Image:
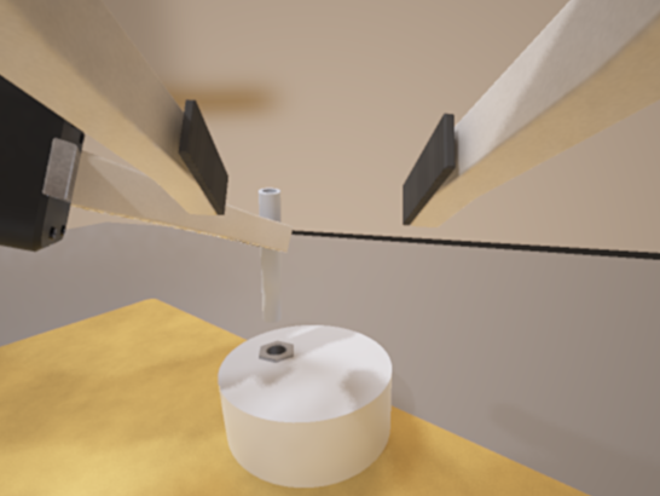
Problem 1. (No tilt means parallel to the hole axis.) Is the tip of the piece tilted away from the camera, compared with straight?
Yes

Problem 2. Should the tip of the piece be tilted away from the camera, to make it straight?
No

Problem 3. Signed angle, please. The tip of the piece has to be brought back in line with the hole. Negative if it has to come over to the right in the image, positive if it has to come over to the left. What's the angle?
-4°

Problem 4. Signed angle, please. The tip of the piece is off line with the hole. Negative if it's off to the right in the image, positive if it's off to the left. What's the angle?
4°

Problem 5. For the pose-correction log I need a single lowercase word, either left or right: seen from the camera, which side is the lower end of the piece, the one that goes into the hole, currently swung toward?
left
